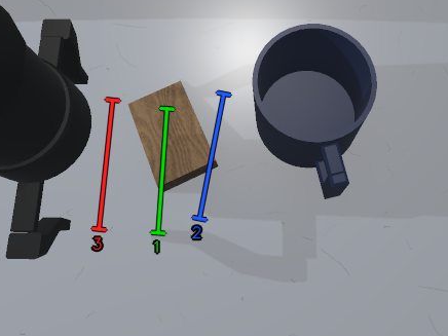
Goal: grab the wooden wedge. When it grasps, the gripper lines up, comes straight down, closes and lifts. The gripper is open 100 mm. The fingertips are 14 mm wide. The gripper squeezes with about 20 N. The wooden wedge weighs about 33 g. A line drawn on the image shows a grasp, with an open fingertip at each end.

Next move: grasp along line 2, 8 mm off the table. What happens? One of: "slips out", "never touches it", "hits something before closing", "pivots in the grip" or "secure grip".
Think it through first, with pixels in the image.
Open fingertips: (199, 218) and (223, 93)
Way in: clear.
The fingers overlap it by 19 mm from their tips.
They meet a corner or a slope.
That's too steep for friction to hold.
Answer: slips out
